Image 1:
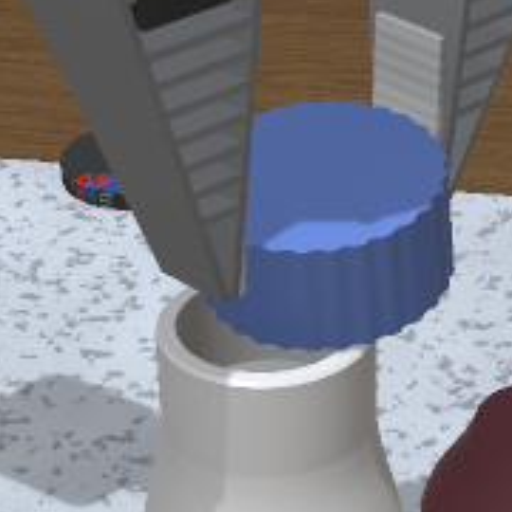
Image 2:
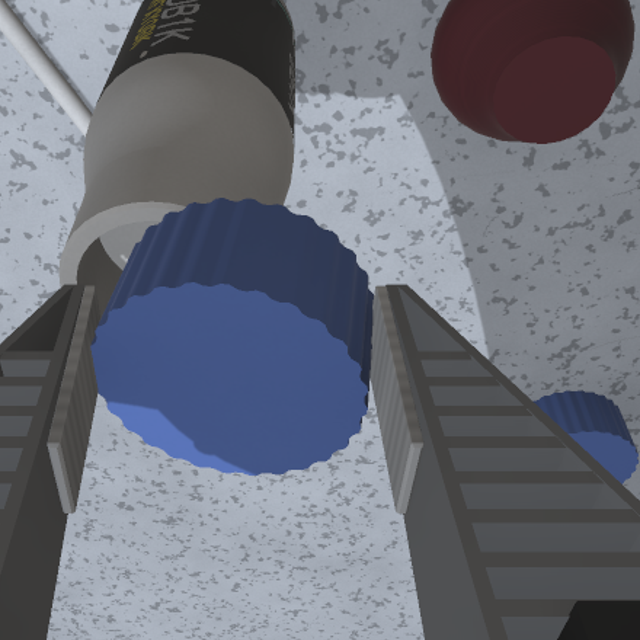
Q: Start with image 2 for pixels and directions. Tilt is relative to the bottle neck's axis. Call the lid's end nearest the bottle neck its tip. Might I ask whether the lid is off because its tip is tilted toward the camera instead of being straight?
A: Yes
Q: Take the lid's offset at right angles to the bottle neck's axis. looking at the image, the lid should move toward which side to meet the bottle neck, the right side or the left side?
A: the left side
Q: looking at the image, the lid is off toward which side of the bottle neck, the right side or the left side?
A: the right side
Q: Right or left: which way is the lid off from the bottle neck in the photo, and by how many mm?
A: Right, 15.2 mm
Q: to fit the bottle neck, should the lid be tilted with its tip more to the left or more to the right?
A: left
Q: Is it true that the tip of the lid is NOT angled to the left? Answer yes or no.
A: yes
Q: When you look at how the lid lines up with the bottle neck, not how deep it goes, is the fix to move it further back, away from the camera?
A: Yes
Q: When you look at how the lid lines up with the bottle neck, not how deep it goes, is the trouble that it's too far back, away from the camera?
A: No
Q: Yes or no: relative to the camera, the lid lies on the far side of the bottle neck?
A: No
